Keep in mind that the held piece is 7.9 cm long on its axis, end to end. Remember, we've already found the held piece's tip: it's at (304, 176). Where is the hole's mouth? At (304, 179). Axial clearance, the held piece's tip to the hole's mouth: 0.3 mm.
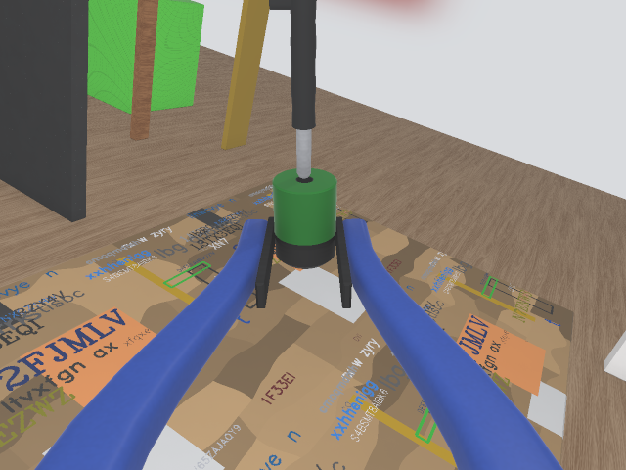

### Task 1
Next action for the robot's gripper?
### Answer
Swing the held piece's rear end 4.8° away from the viewer, pivoting on its tip. Move the held piece 1.7 mm toward the viewer. Then guide it straight in.
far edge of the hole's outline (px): (304, 176)
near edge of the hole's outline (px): (304, 182)
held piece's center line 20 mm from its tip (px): (303, 103)
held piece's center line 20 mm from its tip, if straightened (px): (303, 101)
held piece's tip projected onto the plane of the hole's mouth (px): (304, 177)
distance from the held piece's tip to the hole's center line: 1.7 mm
